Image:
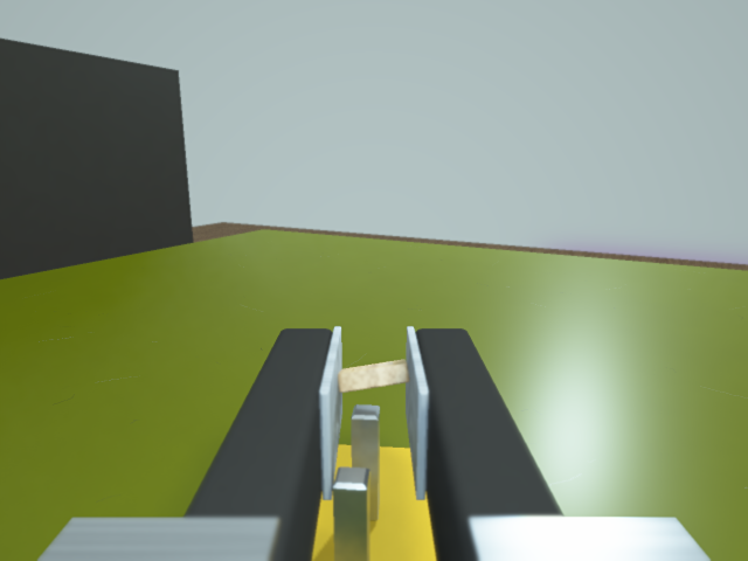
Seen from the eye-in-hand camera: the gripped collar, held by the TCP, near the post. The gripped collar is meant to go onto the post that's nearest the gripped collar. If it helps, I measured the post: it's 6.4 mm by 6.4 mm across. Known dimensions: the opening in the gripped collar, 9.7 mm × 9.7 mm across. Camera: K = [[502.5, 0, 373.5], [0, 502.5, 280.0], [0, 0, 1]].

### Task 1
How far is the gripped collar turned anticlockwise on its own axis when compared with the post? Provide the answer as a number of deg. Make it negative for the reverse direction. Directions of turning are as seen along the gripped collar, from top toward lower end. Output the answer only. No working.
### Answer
5
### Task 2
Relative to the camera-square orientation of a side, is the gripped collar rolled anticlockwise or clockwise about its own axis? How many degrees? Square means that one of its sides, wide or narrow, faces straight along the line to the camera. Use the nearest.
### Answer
clockwise, 2°
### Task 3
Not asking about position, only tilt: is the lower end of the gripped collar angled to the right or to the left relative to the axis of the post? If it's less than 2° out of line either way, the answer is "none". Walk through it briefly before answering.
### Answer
Lower end at (375, 384)
10 mm back along its center line: (368, 342)
If it were straight, that would be at (375, 344)
The difference has a component of 6.6 px to the left
At about 4.23 px/mm, that's 6.6 / 4.23 = 1.6 mm
Its top leans asin(1.6 / 10) = 9° that way, so its lower end points to the right
Answer: right
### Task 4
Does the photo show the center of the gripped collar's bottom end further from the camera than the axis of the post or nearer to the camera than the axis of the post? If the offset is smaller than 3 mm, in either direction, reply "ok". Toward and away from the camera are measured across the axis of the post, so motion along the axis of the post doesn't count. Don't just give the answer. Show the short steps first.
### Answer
Lower end at (375, 384), post at (365, 410)
Gap along the axis ≈ 6.9 mm
Pushed straight on, it lands at (375, 410)
Its miss has a component of 0.3 px nearer to the camera
Scale that way ≈ 2.04 px/mm
Offset = 0.3 / 2.04 = 0.1 mm
Answer: ok
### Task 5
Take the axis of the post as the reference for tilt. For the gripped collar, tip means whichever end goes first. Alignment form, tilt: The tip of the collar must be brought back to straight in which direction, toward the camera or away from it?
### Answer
The tip must be brought back 20° away from the camera.
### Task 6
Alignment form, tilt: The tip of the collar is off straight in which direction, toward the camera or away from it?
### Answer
The tip is off straight by 20° toward the camera.
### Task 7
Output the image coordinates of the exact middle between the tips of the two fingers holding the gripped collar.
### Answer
(374, 369)
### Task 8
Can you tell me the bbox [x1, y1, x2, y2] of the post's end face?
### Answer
[354, 404, 377, 415]
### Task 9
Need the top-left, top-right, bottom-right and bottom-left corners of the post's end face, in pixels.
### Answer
(356, 404), (377, 405), (375, 415), (354, 414)
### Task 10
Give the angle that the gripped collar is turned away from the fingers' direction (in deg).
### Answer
110°
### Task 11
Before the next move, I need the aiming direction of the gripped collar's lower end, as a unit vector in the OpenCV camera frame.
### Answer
[0.16, 0.98, -0.10]
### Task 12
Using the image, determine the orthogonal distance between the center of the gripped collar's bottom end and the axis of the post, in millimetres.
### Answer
2.3 mm
